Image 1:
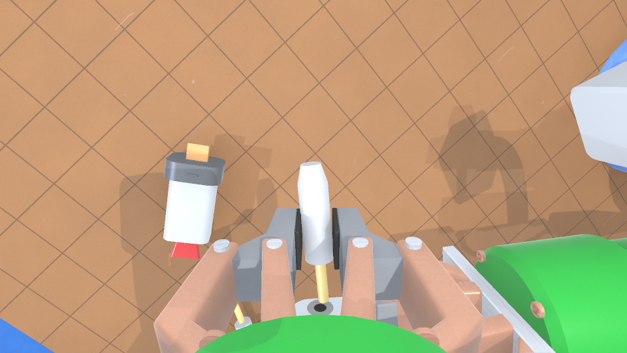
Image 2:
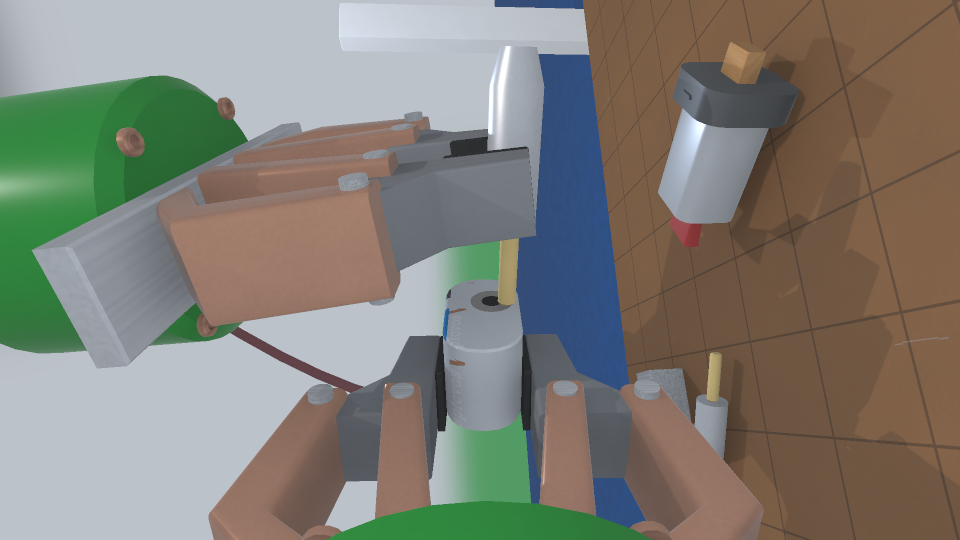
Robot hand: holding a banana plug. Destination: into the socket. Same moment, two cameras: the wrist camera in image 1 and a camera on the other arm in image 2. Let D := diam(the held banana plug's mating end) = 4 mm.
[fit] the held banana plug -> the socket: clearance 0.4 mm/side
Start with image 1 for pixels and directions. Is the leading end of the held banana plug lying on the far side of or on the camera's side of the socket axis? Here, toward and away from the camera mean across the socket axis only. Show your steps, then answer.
Image 1: tip at (323, 301), socket at (320, 307)
Image 2: tip at (506, 303), socket at (491, 301)
Let g be the gap along the axis, d the offset away from image 1's camera, and s the offset to the right in image 1
s ≈ 1.4 mm
In image 1 it looks 2.2 mm out along the axis: 0.8 g + 0.6 d = 2.2
In image 2 it looks 3.3 mm across the axis (right is positive): 1.0 d - 0.05 s = 3.3
Solving: g = 0.2 mm, d = 3.4 mm
=> Far side

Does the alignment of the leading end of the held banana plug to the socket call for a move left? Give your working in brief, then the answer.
Tip at (323, 301), socket at (320, 307)
Gap along the axis ≈ 0.3 mm
Pushed straight in, it lands at (323, 301)
Its miss has a component of 3.8 px right
Scale that way ≈ 2.68 px/mm
Offset = 3.8 / 2.68 = 1.4 mm
=> Yes

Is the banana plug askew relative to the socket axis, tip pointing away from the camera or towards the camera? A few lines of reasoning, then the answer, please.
If it were straight, the banana plug would be seen about 54° from end-on
It's seen about 56° from end-on
Its tail end leans 56 - 54 = 2° away from the camera, so its tip points towards the camera
=> Towards

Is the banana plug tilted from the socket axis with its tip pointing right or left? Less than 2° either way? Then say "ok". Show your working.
Tip at (323, 301)
50 mm back along its center line: (311, 173)
If it were straight, that would be at (321, 173)
The difference has a component of 10.0 px left
At about 2.94 px/mm, that's 10.0 / 2.94 = 3.4 mm
Its tail end leans asin(3.4 / 50) = 4° that way, so its tip points right
=> Right

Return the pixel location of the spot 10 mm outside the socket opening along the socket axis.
(319, 284)

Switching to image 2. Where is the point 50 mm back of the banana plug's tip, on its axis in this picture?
(517, 65)

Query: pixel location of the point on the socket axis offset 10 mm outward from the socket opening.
(491, 261)

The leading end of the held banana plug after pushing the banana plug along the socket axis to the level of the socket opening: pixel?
(506, 304)

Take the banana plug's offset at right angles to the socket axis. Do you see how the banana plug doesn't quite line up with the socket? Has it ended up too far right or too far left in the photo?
It's ended up too far right.
